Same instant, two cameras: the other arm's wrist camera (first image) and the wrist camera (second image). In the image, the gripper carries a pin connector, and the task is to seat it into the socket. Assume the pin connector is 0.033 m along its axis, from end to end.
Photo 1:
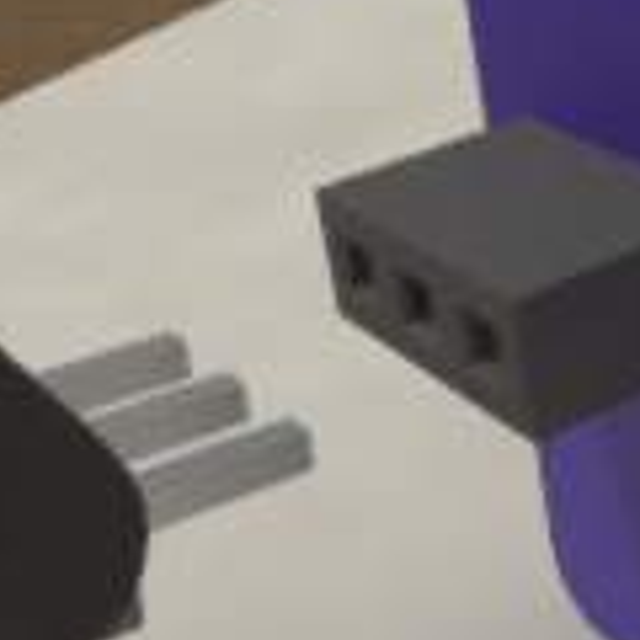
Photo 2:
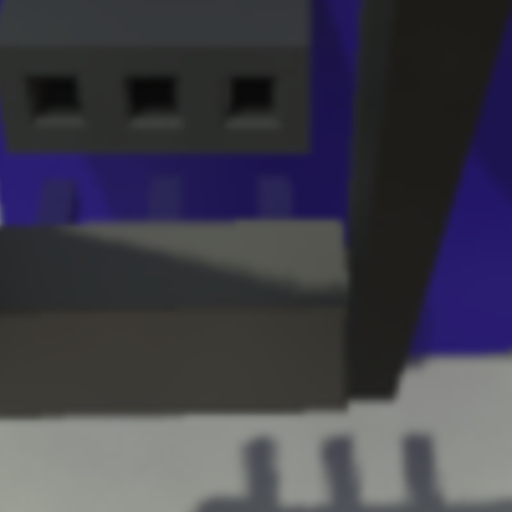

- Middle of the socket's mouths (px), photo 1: [416, 308]
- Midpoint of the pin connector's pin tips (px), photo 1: [238, 395]
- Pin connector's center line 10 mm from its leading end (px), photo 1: [129, 434]
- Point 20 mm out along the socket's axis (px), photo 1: [221, 387]
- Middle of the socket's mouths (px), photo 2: [154, 101]
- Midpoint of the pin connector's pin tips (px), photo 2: [168, 191]
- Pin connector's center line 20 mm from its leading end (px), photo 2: [161, 291]
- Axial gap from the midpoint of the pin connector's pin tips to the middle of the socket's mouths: 20 mm
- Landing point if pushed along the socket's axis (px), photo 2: [178, 100]
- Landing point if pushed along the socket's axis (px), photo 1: [431, 316]
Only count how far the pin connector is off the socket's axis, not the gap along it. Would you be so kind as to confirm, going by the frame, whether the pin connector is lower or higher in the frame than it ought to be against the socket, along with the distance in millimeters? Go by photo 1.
Lower, 1 mm
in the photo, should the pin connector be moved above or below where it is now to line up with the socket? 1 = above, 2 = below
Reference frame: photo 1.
1
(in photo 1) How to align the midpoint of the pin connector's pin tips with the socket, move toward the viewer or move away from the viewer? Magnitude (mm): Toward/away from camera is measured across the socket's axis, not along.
3 mm away
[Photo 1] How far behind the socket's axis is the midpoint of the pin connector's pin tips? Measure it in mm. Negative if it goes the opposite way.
-3
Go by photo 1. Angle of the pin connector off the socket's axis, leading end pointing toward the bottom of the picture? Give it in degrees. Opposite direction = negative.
+3
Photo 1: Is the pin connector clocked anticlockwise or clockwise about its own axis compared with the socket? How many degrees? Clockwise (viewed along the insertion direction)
0°
